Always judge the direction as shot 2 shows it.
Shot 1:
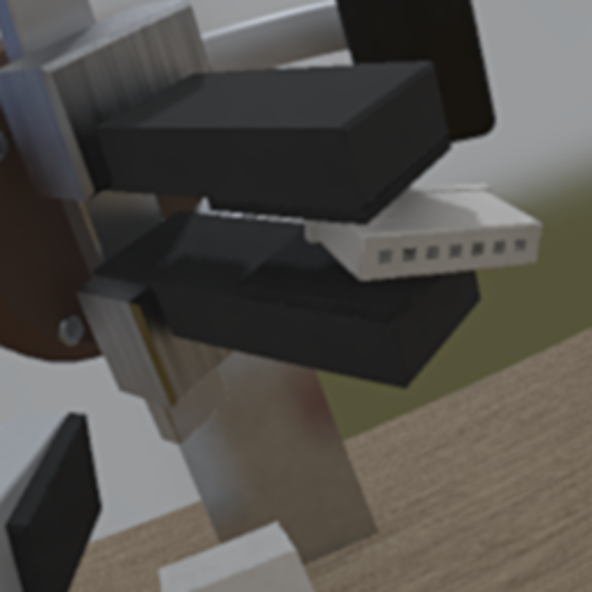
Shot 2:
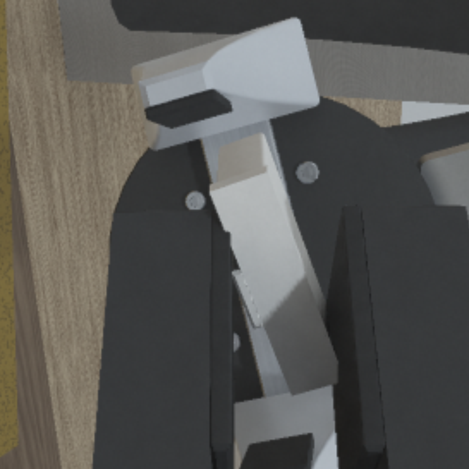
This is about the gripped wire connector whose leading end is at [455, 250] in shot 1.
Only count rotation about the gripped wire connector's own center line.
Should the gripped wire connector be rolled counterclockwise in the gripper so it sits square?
no
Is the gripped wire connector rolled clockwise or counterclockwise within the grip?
counterclockwise
